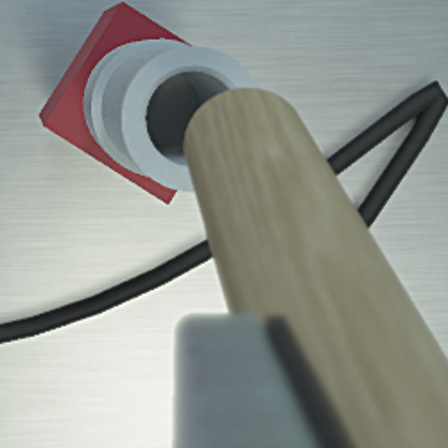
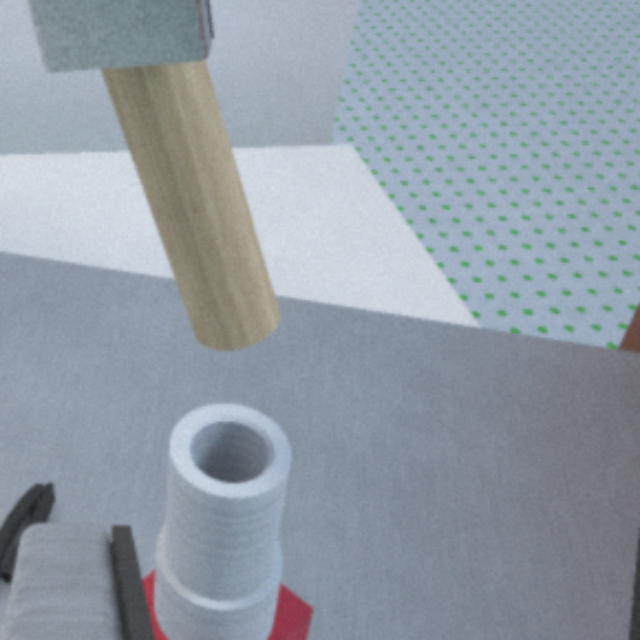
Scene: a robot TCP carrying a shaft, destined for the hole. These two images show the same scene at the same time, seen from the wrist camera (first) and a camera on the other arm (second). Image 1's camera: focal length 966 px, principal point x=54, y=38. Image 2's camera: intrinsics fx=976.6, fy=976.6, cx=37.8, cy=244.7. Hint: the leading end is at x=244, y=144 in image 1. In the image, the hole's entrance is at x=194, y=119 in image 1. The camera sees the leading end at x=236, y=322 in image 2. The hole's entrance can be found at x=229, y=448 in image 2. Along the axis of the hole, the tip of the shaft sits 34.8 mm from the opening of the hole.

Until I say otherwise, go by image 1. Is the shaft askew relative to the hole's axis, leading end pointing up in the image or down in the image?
Up
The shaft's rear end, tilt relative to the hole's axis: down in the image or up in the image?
Down
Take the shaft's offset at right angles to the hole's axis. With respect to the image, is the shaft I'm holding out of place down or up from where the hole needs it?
down
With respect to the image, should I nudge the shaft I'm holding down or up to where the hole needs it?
up
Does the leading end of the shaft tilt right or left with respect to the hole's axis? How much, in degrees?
3° right
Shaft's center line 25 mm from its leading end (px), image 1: x=286, y=241
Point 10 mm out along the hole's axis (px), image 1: x=206, y=123
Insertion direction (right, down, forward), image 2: [0.06, 0.78, 0.62]
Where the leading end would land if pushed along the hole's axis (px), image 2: x=224, y=447
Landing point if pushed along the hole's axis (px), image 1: x=194, y=125
